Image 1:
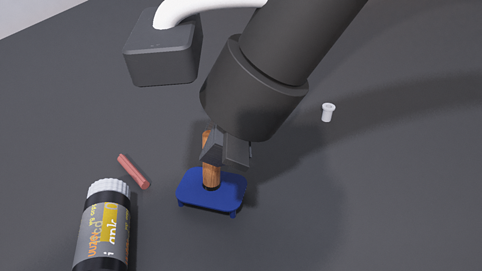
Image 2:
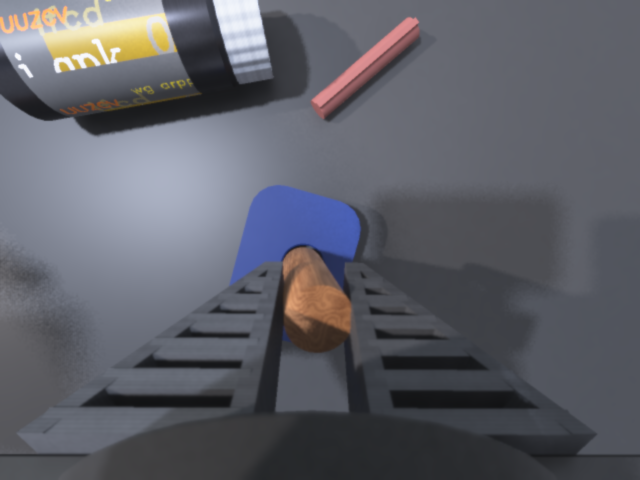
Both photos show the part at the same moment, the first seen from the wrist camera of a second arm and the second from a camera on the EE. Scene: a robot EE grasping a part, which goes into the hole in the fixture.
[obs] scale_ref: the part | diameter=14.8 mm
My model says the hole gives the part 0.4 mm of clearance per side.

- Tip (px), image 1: (211, 181)
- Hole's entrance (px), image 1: (211, 183)
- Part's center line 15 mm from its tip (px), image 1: (211, 167)
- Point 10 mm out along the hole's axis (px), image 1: (211, 175)
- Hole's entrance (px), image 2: (303, 265)
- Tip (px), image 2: (302, 267)
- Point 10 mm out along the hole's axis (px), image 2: (303, 270)
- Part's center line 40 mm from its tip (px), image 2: (314, 305)
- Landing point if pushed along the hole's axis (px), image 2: (302, 265)
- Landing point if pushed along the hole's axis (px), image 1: (211, 184)
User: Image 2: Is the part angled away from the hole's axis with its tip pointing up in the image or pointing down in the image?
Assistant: Up
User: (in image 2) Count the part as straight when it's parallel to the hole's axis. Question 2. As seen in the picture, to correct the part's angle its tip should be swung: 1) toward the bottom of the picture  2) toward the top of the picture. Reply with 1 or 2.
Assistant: 1
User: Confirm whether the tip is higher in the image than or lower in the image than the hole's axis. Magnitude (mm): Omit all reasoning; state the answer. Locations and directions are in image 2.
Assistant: 0.0 mm
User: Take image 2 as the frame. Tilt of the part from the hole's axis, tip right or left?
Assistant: Left
